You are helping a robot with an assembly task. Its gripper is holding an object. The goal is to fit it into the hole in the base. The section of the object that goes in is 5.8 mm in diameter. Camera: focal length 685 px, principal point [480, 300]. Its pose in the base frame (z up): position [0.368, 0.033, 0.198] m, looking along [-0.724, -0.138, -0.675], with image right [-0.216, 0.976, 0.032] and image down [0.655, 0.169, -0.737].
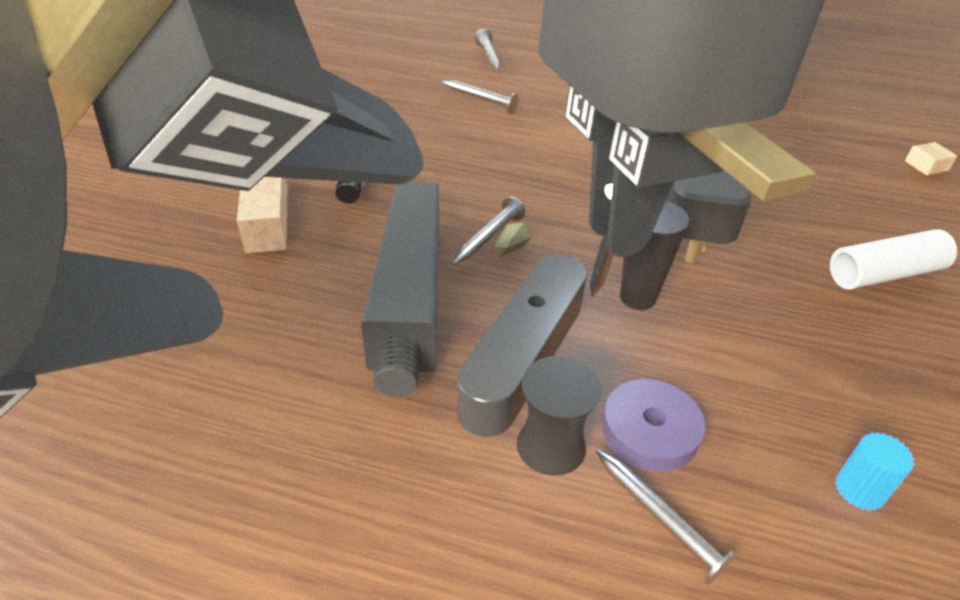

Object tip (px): [592, 296]
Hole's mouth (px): [536, 301]
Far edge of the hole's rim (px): [537, 295]
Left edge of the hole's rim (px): [528, 300]
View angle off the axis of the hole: 48°
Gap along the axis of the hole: 0.2 mm
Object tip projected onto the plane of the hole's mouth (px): [592, 297]
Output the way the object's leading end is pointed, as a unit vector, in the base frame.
[-0.08, -0.07, -0.99]
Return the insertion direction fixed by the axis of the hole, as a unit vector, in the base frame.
[0.00, 0.00, -1.00]
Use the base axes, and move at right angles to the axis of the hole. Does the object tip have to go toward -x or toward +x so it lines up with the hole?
+x
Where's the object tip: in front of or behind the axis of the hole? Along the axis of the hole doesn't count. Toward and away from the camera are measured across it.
Behind
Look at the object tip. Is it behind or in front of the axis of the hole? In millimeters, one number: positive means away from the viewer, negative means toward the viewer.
7.4
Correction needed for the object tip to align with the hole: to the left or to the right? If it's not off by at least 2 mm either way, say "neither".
Left
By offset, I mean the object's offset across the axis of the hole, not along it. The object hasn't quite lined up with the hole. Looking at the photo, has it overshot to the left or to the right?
It has overshot to the right.
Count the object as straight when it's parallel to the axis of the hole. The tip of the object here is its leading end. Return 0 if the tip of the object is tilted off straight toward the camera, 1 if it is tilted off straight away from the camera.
1
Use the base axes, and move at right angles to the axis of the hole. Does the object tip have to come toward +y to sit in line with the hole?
No
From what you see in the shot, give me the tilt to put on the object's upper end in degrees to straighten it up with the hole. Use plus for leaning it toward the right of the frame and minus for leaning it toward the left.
-4°
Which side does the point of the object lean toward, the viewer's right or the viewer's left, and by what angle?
The viewer's left, 4°
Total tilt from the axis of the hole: 6°
